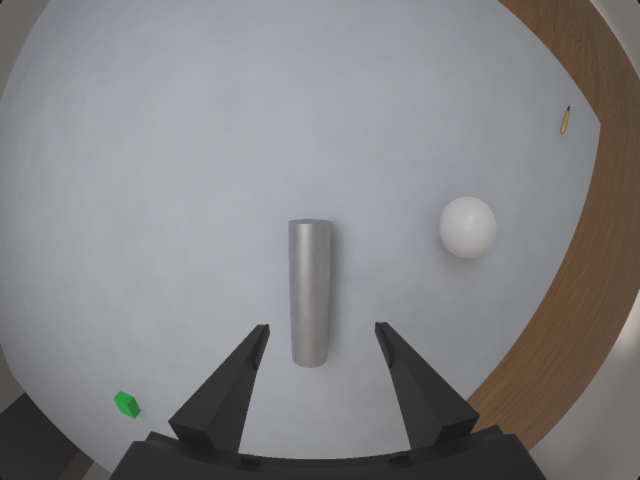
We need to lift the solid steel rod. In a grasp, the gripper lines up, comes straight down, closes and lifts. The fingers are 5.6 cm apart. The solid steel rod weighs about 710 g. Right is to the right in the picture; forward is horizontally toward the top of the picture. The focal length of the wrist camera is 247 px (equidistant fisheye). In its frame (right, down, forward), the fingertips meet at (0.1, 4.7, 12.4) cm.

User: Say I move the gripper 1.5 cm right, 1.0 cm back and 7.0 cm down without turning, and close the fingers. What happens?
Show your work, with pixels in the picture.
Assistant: Open fingertips: (304, 294) and (373, 292)
Their height above the table: 1.0 cm
Way in: a finger hits the solid steel rod at (302, 308).
Answer: A finger hits the solid steel rod on the way in.

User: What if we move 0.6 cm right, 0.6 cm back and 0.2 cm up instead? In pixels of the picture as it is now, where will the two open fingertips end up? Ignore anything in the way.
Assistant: (281, 341) and (385, 337)

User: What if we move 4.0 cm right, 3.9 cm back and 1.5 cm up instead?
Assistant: (344, 399) and (437, 387)

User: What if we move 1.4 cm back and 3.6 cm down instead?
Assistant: (280, 318) and (362, 317)

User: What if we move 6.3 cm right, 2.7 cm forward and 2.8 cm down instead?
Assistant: (379, 264) and (458, 261)
